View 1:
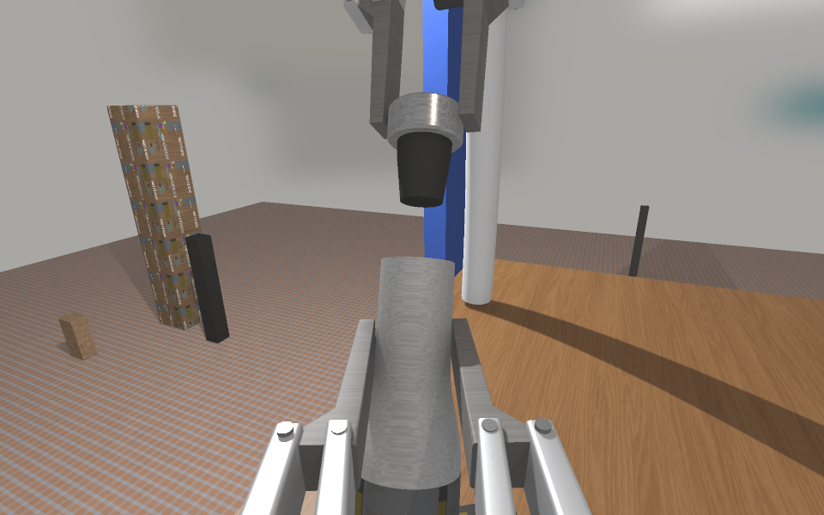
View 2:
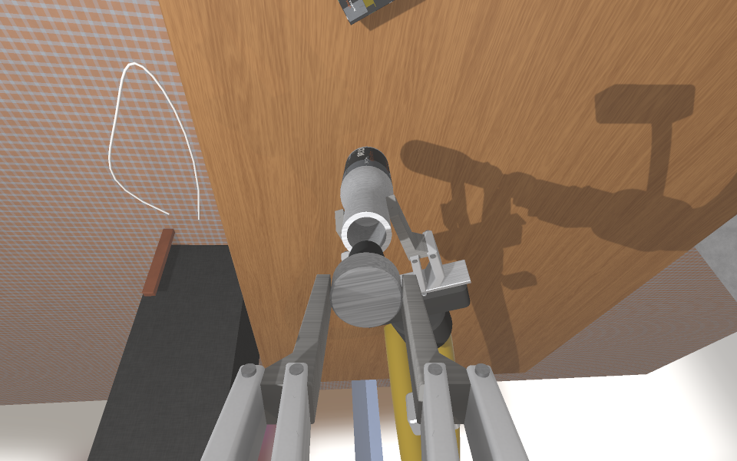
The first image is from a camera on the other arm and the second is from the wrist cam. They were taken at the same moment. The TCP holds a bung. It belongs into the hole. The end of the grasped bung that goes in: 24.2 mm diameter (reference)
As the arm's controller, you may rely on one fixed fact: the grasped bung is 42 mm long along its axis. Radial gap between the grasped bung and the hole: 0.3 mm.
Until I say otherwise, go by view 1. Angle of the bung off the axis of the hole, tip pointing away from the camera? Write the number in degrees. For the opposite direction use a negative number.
0
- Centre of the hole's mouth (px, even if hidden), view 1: (418, 261)
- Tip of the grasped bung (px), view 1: (421, 202)
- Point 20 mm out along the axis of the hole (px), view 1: (420, 216)
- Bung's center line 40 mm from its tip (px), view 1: (426, 115)
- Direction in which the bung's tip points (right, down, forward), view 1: [-0.06, 0.99, -0.12]
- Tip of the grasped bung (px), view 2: (366, 255)
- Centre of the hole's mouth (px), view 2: (366, 235)
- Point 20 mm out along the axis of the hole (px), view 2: (366, 250)
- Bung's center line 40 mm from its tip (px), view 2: (366, 296)
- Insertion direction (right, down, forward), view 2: [-0.01, -0.43, 0.90]
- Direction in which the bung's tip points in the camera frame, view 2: [-0.01, -0.43, 0.90]
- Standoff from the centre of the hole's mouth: 26.3 mm
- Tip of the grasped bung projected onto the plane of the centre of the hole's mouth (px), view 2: (366, 235)
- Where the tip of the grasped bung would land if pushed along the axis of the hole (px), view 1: (418, 261)
